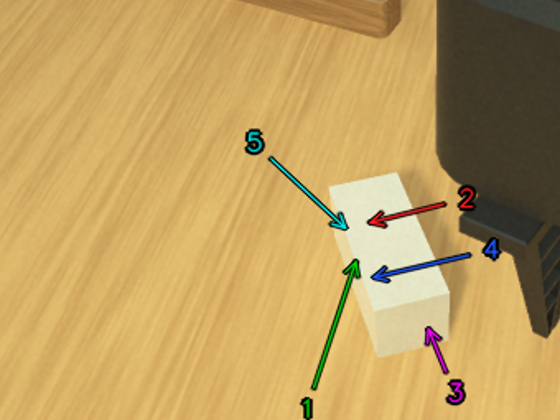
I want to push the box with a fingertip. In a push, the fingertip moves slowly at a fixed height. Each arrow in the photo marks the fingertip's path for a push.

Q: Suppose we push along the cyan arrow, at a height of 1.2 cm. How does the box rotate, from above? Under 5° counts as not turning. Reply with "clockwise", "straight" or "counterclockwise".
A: straight
